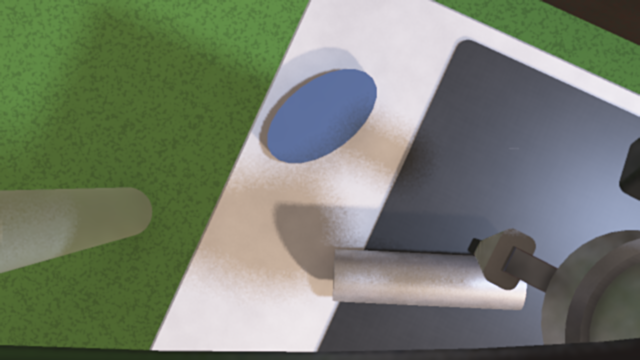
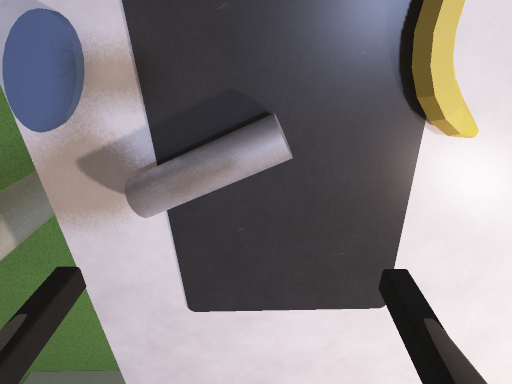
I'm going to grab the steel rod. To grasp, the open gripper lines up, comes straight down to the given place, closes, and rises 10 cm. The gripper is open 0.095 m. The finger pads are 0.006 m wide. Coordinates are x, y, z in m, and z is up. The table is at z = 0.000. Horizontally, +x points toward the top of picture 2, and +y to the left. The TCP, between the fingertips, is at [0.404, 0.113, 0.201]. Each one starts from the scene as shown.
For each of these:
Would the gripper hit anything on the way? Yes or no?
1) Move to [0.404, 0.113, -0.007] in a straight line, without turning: Yes
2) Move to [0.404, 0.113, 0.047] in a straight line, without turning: No
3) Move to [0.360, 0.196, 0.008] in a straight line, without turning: Yes
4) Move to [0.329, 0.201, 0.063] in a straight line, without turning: No
